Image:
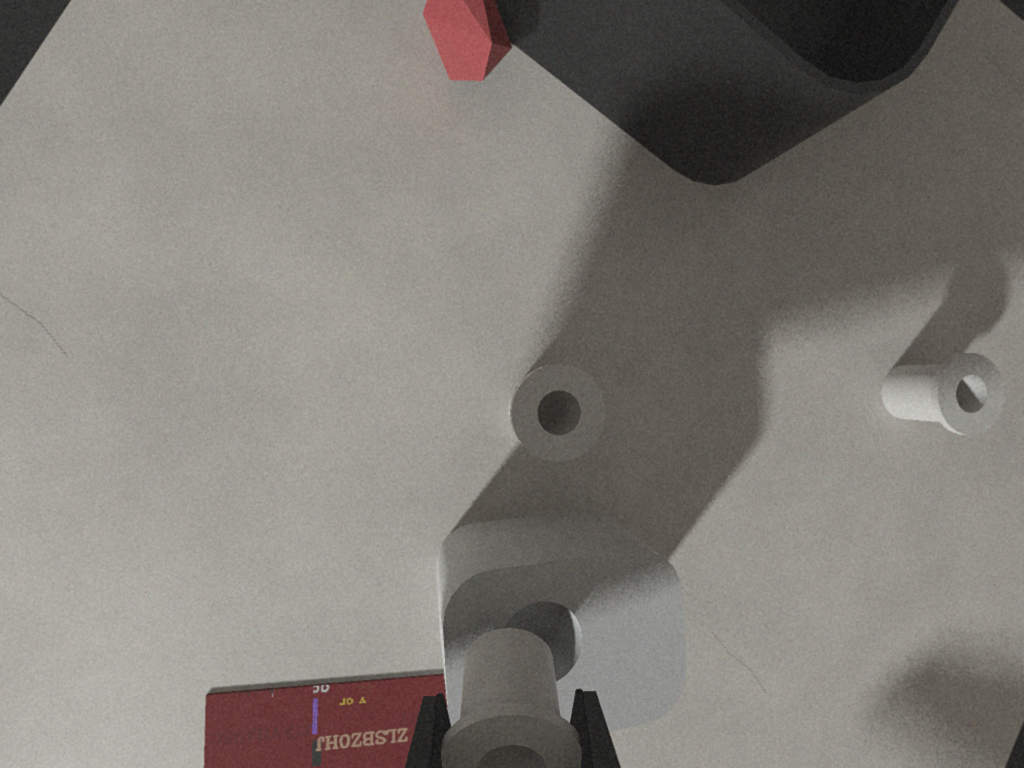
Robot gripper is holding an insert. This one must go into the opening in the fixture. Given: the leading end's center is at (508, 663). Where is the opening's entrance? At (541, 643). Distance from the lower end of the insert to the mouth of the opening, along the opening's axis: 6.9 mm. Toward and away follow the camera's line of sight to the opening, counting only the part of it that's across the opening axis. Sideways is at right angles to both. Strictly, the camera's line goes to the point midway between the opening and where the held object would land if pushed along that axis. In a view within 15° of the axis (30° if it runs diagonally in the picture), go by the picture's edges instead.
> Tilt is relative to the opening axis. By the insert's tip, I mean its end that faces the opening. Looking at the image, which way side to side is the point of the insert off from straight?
Right
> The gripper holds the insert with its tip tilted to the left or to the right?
The tip is tilted to the right.
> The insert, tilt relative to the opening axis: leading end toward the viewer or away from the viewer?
toward
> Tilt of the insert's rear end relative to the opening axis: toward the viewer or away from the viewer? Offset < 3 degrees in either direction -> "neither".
away
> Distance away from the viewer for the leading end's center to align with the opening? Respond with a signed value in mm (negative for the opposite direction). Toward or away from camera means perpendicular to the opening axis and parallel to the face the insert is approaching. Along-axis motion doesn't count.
+3.8
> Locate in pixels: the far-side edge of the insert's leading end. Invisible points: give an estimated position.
(524, 694)
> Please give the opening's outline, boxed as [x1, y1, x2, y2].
[500, 601, 582, 686]
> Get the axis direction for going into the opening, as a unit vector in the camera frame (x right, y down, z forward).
[-0.18, 0.00, 0.98]
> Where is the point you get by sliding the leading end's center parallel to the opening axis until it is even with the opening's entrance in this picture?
(502, 645)
